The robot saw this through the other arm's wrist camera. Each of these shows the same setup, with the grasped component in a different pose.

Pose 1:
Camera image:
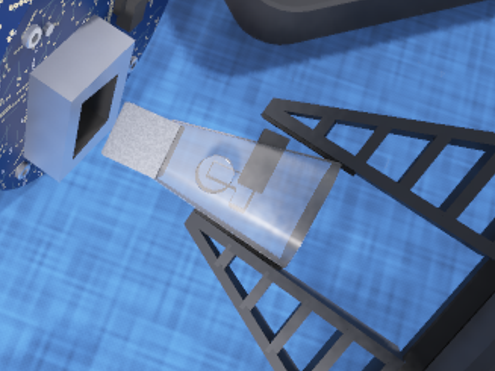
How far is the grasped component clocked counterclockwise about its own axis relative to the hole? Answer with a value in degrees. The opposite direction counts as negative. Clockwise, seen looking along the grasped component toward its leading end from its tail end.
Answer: 39.9
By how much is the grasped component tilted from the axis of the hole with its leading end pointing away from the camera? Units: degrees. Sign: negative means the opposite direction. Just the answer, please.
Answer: -7.2
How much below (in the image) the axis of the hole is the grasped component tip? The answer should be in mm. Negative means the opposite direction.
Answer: -1
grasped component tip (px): (118, 128)

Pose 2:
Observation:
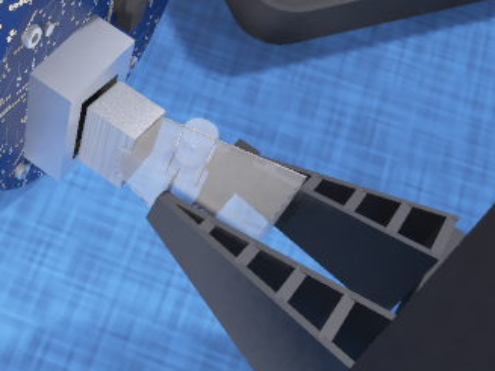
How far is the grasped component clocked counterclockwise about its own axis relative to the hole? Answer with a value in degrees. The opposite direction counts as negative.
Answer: 0.0
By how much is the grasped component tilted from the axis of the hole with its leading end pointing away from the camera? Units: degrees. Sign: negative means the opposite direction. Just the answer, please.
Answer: -0.3
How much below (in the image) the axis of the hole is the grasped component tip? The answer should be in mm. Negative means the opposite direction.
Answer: 0
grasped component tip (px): (98, 117)

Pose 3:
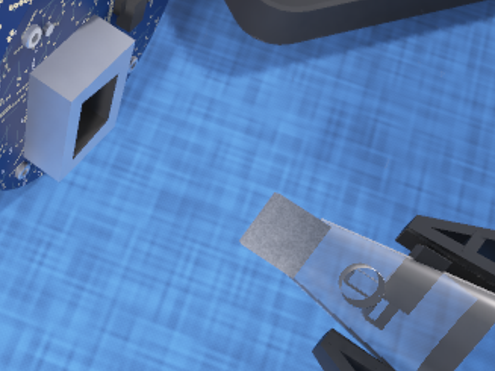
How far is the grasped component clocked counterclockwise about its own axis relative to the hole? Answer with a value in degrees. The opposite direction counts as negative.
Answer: 38.1
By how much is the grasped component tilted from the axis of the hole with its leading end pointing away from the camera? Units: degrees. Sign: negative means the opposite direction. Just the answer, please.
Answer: -0.9
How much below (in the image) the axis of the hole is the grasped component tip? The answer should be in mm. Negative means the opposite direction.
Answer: -2
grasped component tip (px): (259, 216)

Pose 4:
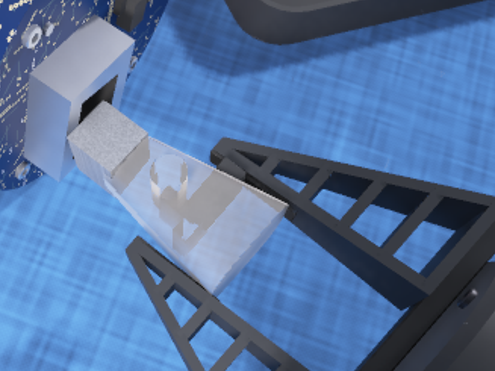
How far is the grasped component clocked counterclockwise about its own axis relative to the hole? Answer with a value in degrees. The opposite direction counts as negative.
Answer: 19.8
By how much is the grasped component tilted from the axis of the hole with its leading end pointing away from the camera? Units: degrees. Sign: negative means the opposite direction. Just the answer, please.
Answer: 1.7
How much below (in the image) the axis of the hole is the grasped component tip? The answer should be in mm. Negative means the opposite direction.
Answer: 5
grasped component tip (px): (88, 133)
